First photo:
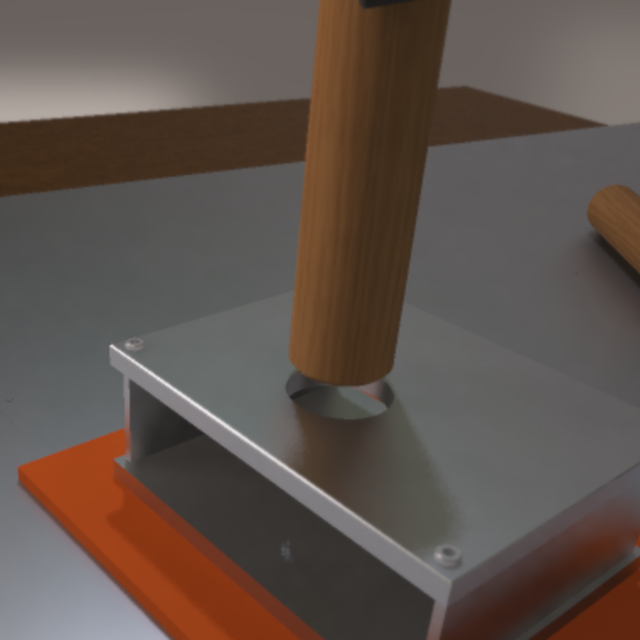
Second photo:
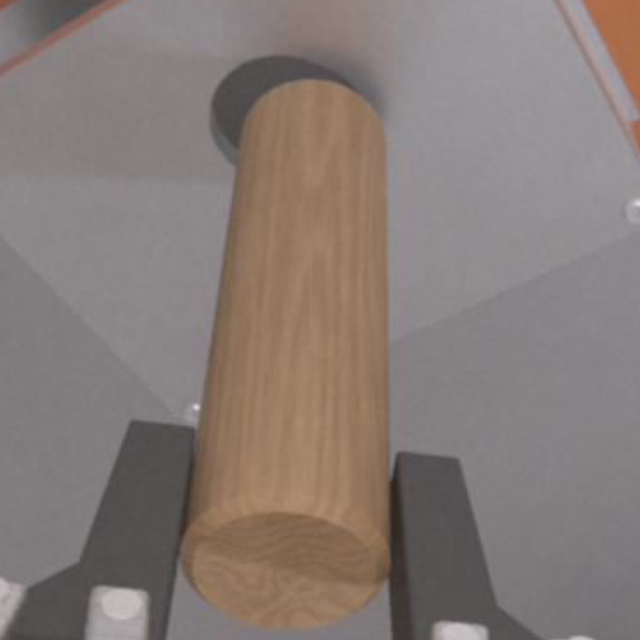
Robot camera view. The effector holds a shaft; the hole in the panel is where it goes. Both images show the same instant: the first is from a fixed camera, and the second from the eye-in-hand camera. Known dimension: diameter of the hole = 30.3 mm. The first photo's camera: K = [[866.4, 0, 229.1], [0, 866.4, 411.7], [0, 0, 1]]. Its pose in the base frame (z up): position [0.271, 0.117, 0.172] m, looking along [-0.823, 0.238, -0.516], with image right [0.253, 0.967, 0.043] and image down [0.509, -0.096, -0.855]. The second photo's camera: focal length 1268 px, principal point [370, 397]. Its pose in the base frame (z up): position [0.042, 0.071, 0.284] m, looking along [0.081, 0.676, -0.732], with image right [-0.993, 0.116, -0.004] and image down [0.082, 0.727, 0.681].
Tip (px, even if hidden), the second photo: [313, 139]
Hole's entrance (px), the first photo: [339, 390]
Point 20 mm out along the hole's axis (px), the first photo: [347, 325]
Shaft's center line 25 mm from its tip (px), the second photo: [309, 209]
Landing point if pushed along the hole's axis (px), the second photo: [314, 127]
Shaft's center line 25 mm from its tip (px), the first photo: [350, 282]

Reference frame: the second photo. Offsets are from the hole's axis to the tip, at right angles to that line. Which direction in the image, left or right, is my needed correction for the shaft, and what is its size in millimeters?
Left, 6.8 mm

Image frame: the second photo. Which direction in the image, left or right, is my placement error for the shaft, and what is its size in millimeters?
Right, 6.8 mm
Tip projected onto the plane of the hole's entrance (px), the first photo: [338, 379]
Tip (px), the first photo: [339, 364]
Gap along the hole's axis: 4.7 mm
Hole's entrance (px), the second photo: [282, 122]
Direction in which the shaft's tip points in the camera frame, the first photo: [-0.04, 0.86, 0.52]

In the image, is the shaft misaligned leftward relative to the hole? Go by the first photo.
Yes

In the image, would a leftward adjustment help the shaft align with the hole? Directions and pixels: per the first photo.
No
